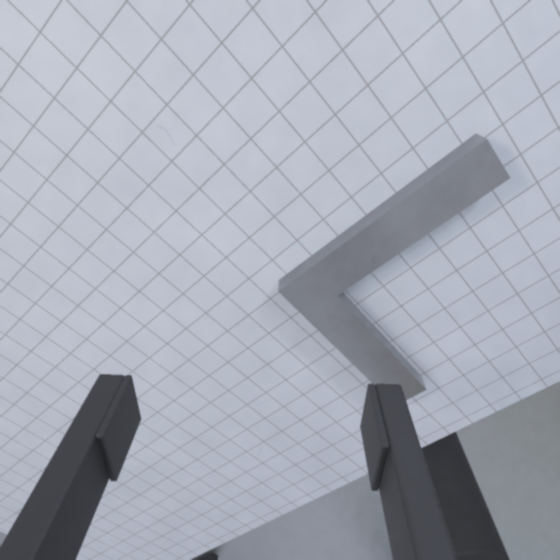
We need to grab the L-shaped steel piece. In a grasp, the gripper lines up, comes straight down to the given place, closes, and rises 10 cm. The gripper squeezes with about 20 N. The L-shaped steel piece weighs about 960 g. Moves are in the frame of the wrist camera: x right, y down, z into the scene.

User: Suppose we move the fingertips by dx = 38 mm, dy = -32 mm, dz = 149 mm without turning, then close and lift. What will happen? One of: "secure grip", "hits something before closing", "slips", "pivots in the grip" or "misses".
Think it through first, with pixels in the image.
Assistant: Open fingertips: (264, 291) and (373, 294)
Their height above the table: 7 mm
Way in: clear.
The fingers overlap it by 9 mm from their tips.
Width at the pads: 53 mm
Once gripped, the pads press on it about 20° from head-on.
Weight: about 960 g
Center of mass: (375, 288), 41 mm horizontally from the middle of where it's gripped
The pads can hold that.
Answer: secure grip

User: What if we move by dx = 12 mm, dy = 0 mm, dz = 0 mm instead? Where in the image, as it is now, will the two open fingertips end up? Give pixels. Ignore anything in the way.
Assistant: (172, 397) and (399, 405)

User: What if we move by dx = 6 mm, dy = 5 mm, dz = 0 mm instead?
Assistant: (154, 413) and (380, 421)

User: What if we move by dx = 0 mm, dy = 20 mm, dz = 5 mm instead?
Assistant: (142, 449) and (360, 456)

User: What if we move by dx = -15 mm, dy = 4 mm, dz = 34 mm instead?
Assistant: (130, 382) and (312, 388)

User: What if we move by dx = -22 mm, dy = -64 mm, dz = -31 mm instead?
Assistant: (10, 188) and (302, 197)

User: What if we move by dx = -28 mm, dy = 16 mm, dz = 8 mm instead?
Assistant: (67, 433) and (280, 441)

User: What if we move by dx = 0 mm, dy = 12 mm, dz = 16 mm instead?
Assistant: (151, 417) and (353, 425)
